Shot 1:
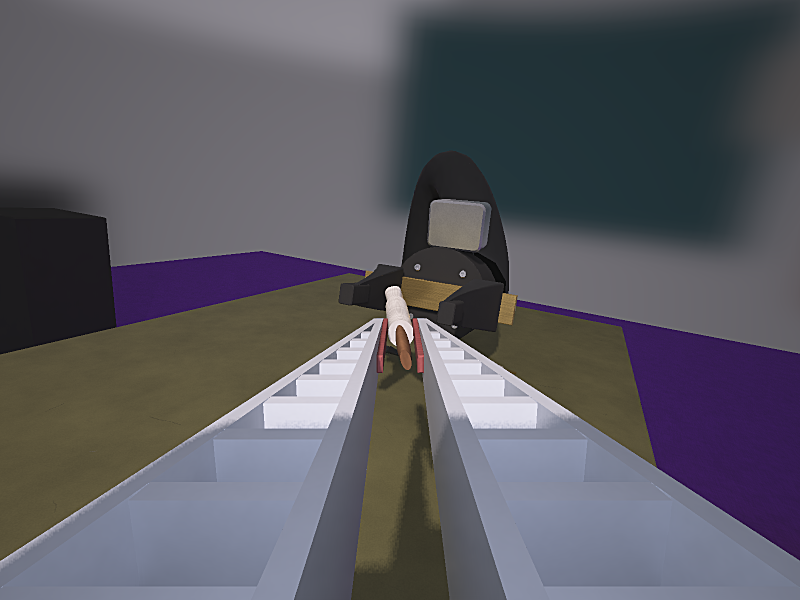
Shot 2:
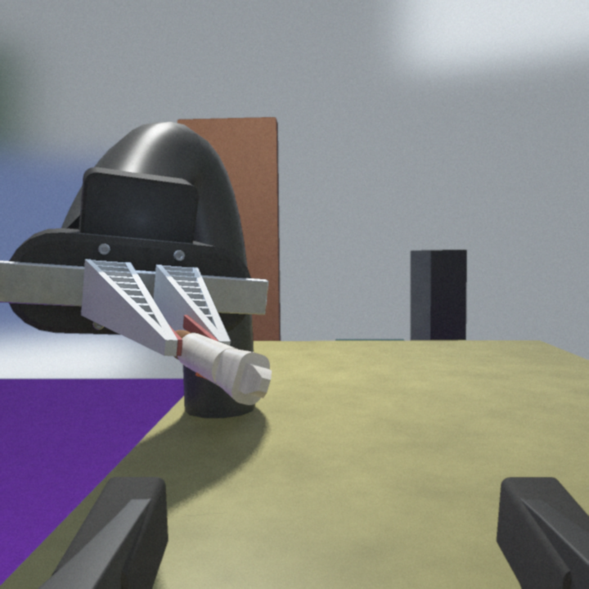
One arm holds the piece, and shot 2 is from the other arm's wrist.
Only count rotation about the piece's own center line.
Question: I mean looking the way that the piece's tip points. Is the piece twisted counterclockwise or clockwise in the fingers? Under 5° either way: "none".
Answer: counterclockwise
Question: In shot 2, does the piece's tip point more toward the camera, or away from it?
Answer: toward
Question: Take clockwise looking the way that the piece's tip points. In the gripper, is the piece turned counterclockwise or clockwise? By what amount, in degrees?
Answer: counterclockwise, 14°
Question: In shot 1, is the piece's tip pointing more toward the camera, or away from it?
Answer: away
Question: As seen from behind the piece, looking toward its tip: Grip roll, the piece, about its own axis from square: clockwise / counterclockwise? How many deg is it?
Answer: counterclockwise, 14°
